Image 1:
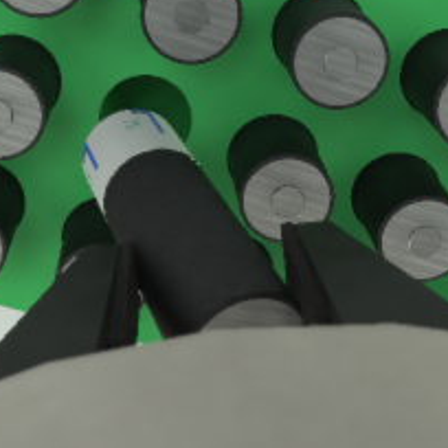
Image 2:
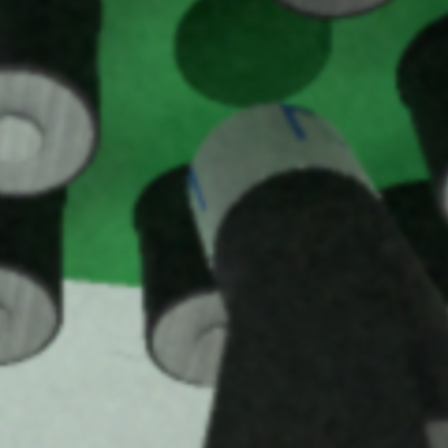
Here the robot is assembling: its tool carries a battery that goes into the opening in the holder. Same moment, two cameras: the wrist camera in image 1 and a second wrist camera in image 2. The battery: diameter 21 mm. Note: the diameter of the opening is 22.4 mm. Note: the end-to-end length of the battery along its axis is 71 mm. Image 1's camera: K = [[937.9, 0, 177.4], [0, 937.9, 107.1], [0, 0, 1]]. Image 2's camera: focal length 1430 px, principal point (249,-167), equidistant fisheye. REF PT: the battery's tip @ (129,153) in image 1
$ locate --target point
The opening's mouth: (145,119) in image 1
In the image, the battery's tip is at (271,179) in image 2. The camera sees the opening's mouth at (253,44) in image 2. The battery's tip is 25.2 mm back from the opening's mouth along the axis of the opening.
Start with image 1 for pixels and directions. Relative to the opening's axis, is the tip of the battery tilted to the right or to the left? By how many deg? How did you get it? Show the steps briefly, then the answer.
Tip at (129,153)
50 mm back along its center line: (205,280)
If it were straight, that would be at (121,260)
The difference has a component of 85.2 px to the right
At about 6.07 px/mm, that's 85.2 / 6.07 = 14.0 mm
Its back end leans asin(14.0 / 50) = 16° that way, so its tip points to the left
So: 16 deg left
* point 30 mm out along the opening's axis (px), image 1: (143,164)
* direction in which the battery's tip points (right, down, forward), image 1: [-0.30, -0.38, 0.88]
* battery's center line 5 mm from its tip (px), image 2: (278,195)
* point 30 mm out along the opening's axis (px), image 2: (279,186)
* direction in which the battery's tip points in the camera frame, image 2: [-0.17, -0.18, 0.97]
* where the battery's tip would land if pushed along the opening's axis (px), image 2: (250,62)
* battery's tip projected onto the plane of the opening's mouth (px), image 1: (132,117)
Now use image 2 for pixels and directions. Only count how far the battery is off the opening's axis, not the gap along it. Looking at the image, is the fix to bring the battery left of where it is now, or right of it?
The fix is to bring it right.
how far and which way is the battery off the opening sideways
0.8 mm left
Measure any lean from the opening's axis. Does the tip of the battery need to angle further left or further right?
Further right
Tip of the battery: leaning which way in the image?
Left
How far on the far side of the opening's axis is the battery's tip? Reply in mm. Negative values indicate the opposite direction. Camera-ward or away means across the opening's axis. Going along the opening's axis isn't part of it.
3.0
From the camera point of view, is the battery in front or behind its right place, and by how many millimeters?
Behind, 3.0 mm
